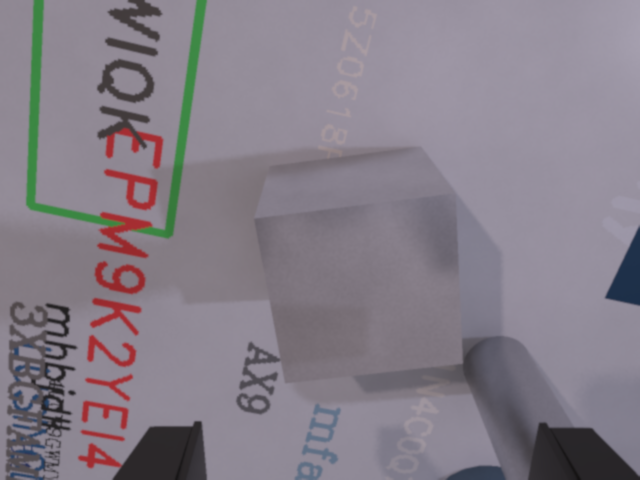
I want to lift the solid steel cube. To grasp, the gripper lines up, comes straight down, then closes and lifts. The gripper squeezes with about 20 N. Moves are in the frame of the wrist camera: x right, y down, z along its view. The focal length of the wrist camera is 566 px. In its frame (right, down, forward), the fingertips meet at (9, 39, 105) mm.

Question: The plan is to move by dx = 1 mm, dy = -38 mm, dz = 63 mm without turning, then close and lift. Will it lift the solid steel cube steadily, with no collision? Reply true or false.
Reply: true

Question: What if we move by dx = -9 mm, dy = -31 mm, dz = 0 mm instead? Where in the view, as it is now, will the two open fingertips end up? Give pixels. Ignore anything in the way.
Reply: (155, 282) and (483, 284)
